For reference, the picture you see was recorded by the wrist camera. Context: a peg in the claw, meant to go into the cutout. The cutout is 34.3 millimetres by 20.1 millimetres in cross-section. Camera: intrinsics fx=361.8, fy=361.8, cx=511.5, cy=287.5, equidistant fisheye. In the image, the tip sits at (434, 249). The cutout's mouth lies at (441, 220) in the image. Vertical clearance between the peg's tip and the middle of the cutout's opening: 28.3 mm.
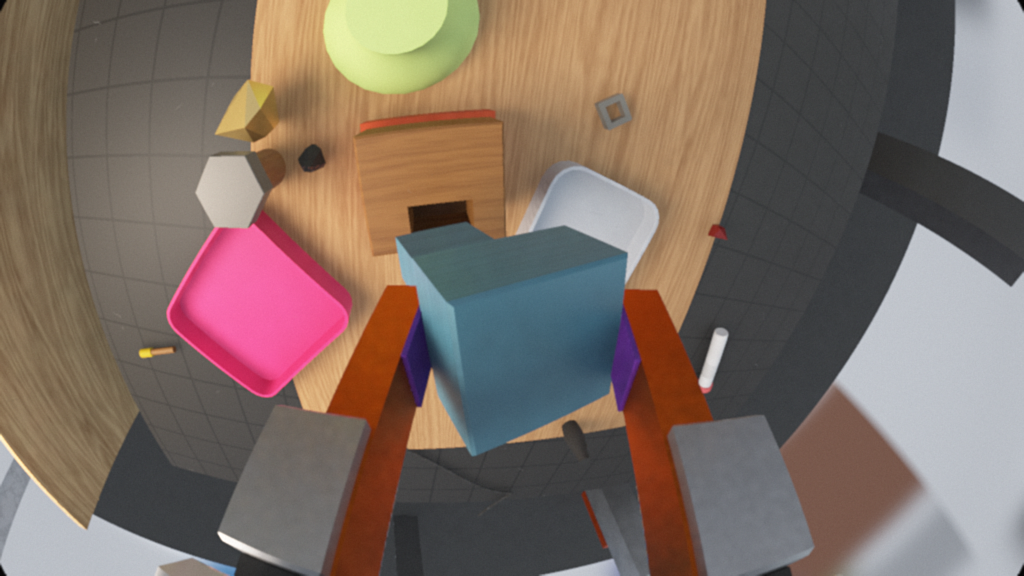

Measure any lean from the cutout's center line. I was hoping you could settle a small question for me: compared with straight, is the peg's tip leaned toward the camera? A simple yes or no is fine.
No
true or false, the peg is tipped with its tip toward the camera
false
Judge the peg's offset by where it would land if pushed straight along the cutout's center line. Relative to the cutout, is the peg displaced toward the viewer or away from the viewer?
Away from the viewer
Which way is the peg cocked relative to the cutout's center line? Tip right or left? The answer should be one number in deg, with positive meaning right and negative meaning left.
-15.9
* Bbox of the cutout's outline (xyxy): [407, 199, 474, 242]
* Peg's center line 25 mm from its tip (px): (452, 267)
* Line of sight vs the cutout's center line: 19.8°
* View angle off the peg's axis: 24.3°
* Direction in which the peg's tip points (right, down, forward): [-0.48, -0.38, 0.79]
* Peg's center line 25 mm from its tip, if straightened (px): (436, 274)
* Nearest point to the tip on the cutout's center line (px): (444, 241)
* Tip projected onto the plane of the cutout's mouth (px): (432, 227)
